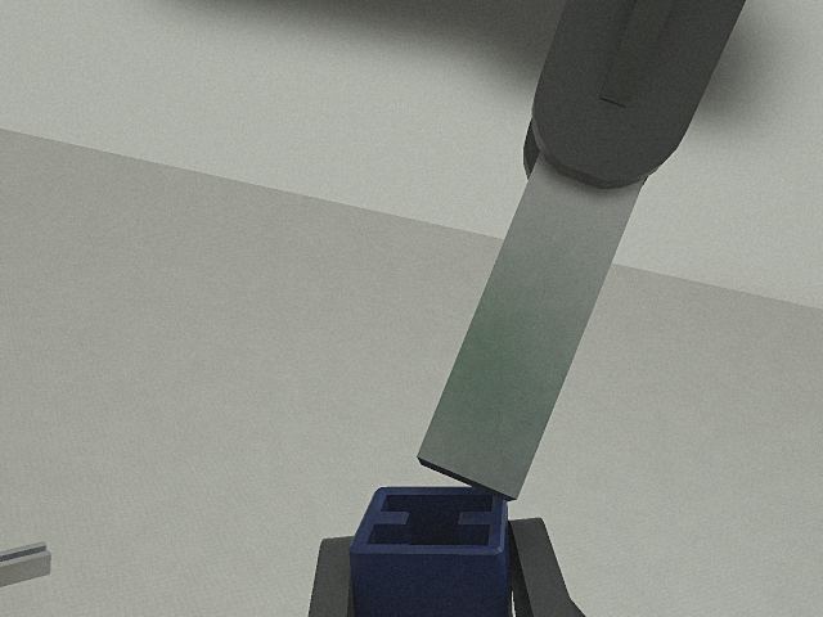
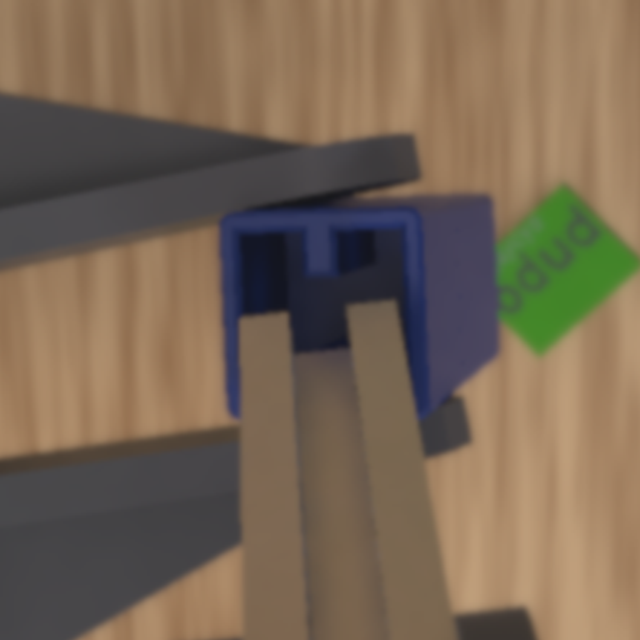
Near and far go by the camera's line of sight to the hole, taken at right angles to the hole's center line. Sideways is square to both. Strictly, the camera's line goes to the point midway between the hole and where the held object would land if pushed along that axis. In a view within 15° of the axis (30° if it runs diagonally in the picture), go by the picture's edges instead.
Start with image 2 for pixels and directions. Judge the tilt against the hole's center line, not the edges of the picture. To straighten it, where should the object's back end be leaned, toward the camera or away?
It should be leaned away from the camera.

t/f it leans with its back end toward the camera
true

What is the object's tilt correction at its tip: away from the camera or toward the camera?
The tip needs 5° toward the camera.

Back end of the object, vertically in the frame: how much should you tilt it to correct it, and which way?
28°, up

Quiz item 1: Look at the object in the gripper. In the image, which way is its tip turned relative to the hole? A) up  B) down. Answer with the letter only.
A

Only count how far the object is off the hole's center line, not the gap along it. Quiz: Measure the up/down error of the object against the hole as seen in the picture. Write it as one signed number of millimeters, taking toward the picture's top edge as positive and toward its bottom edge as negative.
-4.1 mm
